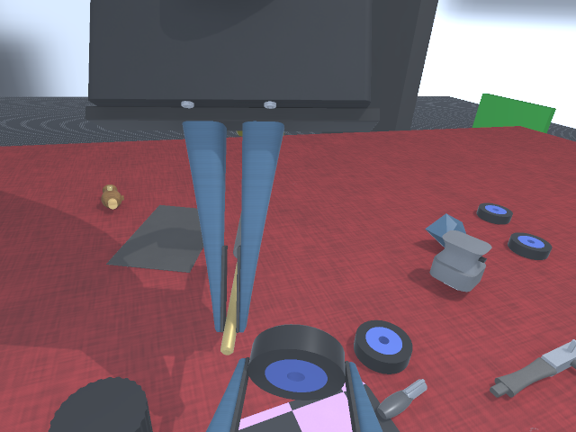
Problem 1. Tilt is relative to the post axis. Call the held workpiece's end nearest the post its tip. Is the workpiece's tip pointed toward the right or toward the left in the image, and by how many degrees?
Toward the right, 4°
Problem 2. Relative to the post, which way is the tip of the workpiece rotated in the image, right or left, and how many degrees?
Right, 4 degrees
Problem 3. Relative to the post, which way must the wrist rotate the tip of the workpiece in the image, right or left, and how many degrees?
Left, 4 degrees
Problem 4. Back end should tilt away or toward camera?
away
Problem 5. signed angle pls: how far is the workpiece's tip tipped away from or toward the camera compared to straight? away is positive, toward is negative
+2°
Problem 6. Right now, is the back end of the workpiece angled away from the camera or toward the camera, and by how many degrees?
Toward the camera, 2 degrees
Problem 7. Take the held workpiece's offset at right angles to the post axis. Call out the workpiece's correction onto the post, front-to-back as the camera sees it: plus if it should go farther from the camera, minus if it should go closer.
+15.2 mm
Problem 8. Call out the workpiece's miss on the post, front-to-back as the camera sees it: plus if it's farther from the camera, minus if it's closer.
-15.2 mm
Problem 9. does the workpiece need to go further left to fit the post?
yes
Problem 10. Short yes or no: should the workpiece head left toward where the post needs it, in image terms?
Yes
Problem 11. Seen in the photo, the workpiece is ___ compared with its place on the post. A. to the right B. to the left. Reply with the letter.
A
